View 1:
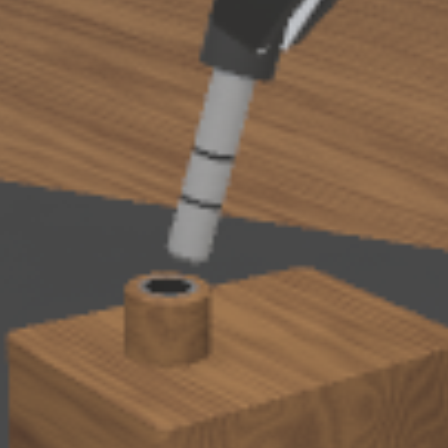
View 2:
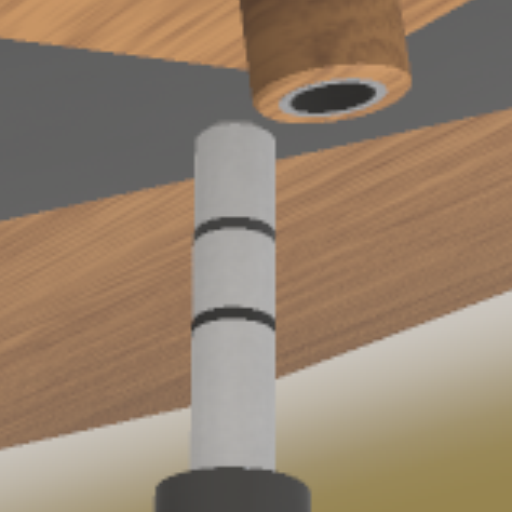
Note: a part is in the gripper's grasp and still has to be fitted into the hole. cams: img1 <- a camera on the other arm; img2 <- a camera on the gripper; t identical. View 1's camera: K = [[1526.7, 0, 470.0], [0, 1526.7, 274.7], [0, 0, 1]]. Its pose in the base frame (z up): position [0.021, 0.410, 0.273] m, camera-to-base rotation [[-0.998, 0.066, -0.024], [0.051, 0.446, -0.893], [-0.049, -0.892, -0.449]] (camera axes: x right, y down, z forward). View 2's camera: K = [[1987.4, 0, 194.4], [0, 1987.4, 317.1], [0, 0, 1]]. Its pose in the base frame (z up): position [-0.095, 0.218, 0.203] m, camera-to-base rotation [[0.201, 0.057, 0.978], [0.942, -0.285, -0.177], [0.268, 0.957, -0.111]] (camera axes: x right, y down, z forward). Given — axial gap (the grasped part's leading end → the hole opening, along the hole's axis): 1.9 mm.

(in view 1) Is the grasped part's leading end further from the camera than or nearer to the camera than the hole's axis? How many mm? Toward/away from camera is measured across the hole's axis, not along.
8 mm further
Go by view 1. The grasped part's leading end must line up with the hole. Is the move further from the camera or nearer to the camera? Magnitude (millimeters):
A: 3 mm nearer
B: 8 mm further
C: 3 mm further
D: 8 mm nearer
D
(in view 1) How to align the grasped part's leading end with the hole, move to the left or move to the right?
Left
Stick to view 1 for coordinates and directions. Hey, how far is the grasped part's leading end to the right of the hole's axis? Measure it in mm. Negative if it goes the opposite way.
3
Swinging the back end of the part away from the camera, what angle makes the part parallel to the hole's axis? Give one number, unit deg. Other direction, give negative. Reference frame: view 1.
-3
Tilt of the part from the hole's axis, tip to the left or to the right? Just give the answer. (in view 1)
Left
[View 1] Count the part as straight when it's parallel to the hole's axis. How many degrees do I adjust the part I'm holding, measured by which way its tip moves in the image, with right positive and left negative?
13°
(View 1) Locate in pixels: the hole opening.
(168, 286)
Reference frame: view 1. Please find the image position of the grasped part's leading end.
(186, 258)
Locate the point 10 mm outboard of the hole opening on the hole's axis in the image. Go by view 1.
(169, 222)
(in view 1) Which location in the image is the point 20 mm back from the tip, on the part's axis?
(219, 133)
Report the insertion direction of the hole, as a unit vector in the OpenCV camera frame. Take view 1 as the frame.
[-0.08, 0.94, 0.32]
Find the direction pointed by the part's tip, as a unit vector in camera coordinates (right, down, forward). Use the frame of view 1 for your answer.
[-0.29, 0.93, 0.22]
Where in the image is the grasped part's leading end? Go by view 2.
(235, 132)
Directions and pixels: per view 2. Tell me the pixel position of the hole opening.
(332, 97)
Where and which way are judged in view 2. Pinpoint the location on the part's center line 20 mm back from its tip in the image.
(233, 366)
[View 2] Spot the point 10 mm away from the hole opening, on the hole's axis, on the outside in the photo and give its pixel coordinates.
(349, 218)
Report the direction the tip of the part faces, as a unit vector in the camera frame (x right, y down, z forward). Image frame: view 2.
[0.02, -0.92, 0.40]
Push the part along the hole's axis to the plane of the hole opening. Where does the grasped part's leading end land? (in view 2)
(232, 109)
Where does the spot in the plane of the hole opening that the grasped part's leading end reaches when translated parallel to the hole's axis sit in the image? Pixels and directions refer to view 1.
(185, 269)
